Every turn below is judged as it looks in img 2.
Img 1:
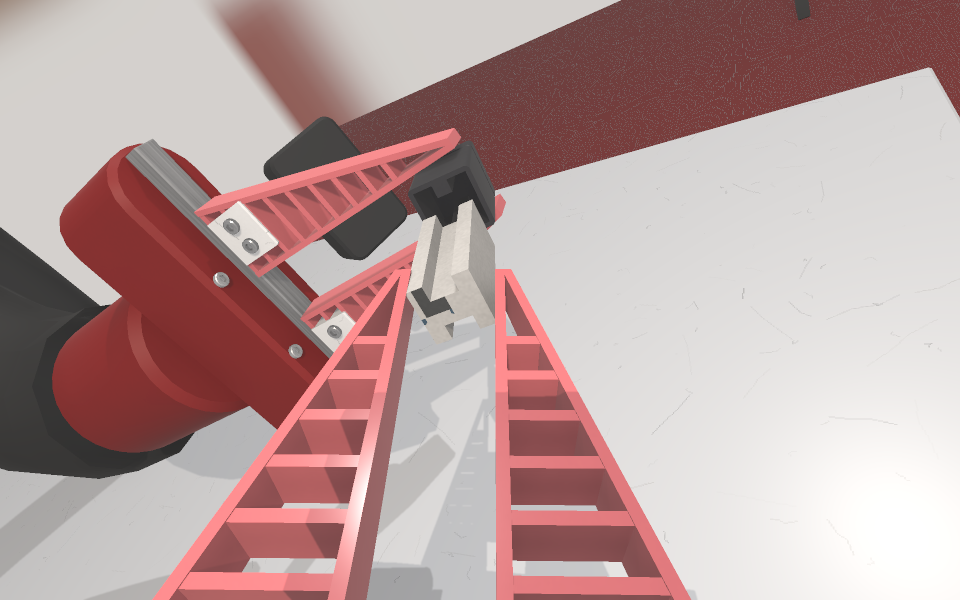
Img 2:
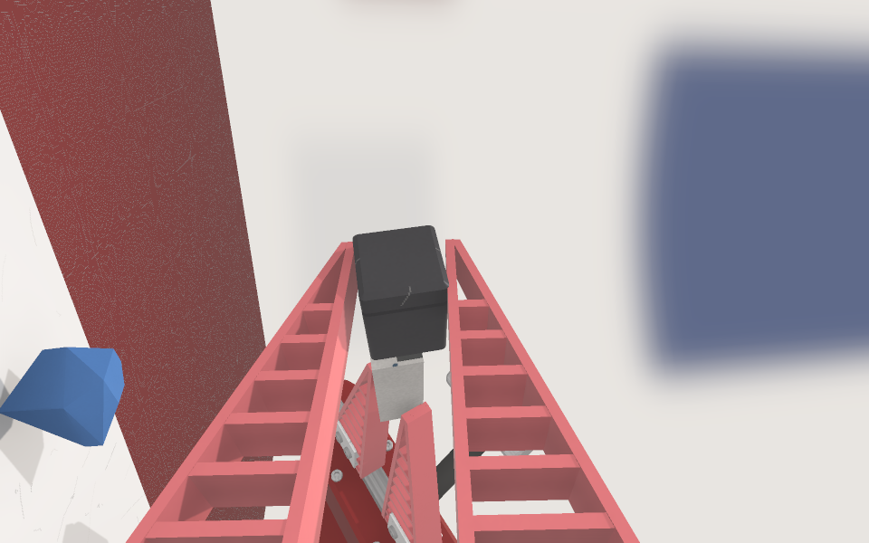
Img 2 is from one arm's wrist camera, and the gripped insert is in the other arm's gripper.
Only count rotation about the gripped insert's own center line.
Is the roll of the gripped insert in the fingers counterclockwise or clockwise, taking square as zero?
Clockwise
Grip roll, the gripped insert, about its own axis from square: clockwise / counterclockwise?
Clockwise
